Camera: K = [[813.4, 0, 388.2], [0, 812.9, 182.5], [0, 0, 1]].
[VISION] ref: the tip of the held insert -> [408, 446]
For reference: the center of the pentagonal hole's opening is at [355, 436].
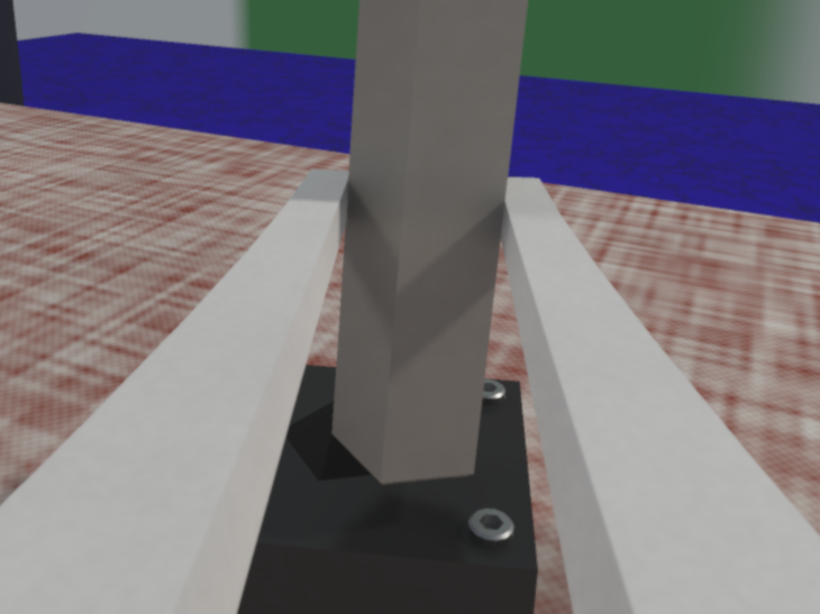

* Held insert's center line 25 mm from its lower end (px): [424, 266]
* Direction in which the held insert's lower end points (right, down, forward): [-0.07, 0.97, 0.25]
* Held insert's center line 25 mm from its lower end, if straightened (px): [415, 269]
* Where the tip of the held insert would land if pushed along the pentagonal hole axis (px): [406, 493]
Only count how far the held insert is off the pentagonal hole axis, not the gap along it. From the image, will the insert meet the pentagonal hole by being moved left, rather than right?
Yes
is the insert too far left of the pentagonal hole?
no
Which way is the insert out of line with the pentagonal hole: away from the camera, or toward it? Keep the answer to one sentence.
It is out of line toward the camera.
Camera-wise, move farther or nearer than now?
Farther
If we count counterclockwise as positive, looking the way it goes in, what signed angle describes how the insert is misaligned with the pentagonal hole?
3°
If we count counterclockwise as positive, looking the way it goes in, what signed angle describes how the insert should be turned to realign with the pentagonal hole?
-3°
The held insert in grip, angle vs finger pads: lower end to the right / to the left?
Left
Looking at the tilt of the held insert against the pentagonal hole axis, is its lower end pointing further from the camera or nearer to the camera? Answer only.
Nearer
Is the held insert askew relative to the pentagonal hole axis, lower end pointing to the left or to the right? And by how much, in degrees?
Left, 3 deg
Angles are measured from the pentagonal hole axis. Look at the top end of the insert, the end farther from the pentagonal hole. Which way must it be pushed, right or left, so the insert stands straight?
Left
